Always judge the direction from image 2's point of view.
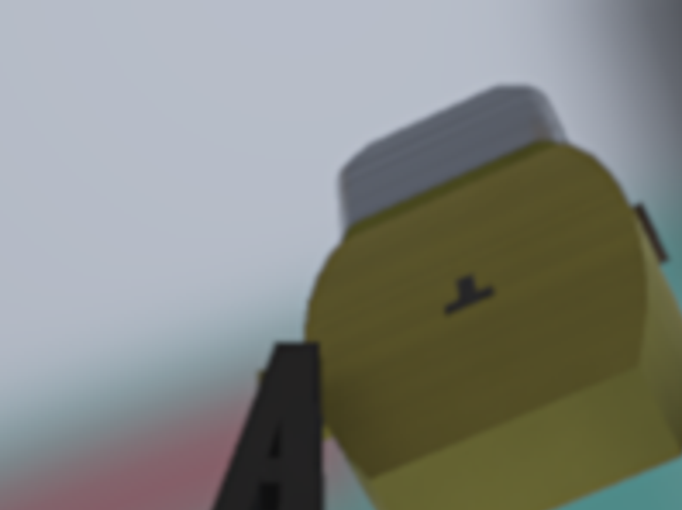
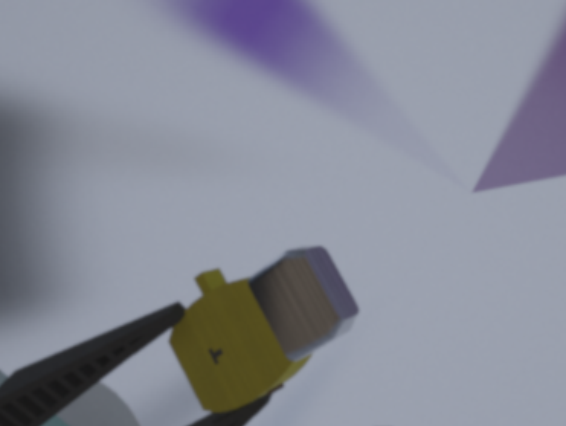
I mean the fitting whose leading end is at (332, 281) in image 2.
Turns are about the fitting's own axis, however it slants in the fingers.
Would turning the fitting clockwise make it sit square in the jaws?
no
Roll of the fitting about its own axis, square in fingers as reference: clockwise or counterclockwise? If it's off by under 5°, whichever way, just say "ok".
clockwise
